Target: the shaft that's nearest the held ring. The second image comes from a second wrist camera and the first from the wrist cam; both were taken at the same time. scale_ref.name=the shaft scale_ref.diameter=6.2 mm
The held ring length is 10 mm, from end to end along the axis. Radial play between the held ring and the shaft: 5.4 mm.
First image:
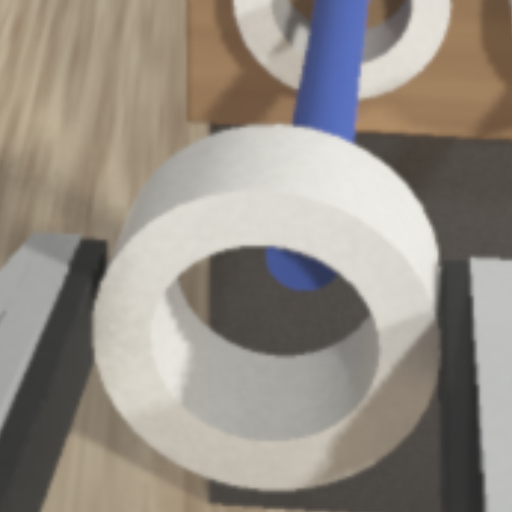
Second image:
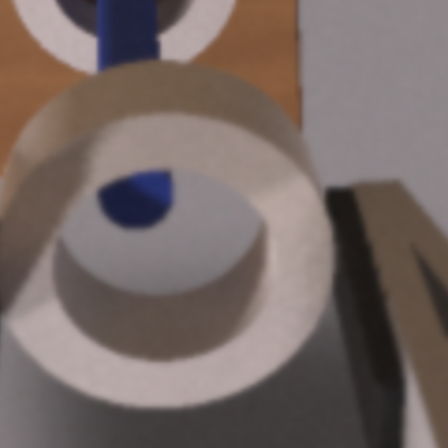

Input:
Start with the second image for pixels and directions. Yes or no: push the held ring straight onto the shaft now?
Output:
Yes. It's lined up and straight, so push it straight on.

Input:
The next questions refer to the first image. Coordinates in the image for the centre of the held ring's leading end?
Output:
[279, 266]

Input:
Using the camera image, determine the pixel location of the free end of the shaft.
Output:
[304, 257]

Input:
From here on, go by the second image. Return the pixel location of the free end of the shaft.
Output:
[135, 197]

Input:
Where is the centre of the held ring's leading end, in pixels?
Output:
[159, 205]

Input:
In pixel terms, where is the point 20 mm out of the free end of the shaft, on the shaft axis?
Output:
[141, 332]

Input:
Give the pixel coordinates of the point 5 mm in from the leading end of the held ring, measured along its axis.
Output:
[162, 236]

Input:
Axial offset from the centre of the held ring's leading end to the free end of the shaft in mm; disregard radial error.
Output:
1.6 mm

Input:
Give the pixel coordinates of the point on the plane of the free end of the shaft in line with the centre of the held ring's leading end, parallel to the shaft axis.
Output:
[159, 196]

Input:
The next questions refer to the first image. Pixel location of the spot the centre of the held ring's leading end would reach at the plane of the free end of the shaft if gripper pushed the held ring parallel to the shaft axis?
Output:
[280, 255]

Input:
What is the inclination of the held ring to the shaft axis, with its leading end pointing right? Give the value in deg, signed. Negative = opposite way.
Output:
0.1
